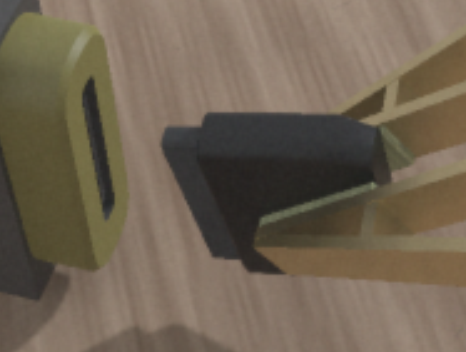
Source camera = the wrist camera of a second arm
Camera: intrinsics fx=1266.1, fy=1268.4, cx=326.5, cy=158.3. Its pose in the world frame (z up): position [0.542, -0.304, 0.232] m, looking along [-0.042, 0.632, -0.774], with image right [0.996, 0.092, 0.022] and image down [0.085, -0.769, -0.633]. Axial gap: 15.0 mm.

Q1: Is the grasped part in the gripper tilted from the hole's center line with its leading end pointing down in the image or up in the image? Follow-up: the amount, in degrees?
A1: 10° down
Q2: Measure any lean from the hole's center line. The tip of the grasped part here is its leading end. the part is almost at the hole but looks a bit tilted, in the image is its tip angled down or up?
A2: its tip is angled down.
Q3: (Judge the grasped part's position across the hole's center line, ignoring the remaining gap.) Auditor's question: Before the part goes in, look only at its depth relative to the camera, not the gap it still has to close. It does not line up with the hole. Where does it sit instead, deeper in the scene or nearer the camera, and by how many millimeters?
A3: Deeper in the scene, 6 mm
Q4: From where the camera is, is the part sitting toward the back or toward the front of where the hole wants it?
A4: back
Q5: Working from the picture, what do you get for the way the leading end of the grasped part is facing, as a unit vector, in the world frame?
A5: [-0.98, 0.08, -0.20]
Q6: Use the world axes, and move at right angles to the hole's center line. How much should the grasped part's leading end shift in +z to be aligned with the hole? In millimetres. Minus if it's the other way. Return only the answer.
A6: 7
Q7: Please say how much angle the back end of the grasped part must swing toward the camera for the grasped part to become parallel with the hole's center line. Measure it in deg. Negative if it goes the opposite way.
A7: -7
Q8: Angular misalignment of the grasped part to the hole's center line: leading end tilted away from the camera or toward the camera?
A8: away
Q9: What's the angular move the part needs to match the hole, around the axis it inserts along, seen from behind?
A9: 4 degrees clockwise
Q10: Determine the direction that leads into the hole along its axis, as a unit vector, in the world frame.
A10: [-0.99, 0.16, 0.00]
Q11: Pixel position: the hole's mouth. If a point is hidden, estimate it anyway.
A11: [99, 152]
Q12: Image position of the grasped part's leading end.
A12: [191, 195]
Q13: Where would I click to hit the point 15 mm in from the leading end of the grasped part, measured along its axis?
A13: [278, 198]
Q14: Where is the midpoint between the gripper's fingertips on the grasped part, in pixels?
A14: [282, 208]
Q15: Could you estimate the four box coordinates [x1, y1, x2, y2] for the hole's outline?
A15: [81, 79, 114, 218]
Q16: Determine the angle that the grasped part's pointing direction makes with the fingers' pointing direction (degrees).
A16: 27
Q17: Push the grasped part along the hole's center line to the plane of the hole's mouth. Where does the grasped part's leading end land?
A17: [105, 177]
